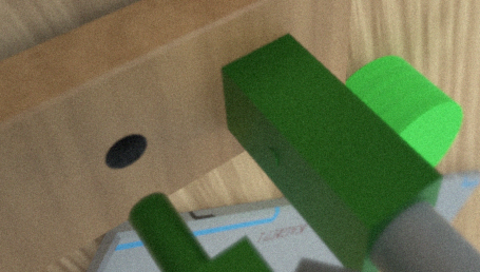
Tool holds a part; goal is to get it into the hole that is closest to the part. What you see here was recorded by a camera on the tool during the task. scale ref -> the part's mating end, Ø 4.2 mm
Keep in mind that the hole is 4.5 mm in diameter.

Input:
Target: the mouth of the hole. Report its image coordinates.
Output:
[126, 151]
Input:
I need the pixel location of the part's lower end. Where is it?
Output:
[147, 207]
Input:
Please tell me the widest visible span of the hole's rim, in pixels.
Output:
45
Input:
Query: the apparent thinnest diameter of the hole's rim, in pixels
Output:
26
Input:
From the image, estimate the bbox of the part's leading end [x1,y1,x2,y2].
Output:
[127, 191, 167, 224]
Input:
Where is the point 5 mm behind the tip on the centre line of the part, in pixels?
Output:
[174, 247]
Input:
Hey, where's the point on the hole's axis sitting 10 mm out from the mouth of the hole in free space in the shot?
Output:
[173, 221]
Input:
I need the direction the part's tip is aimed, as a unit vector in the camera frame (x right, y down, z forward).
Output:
[-0.60, -0.55, 0.58]
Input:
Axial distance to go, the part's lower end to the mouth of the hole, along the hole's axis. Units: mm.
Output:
7.7 mm
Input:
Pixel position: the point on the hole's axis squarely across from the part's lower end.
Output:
[161, 204]
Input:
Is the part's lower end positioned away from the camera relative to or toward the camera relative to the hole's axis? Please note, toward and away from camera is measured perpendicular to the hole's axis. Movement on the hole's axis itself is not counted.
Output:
toward
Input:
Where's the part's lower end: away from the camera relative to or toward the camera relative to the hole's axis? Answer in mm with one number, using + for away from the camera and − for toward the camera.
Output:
-0.9
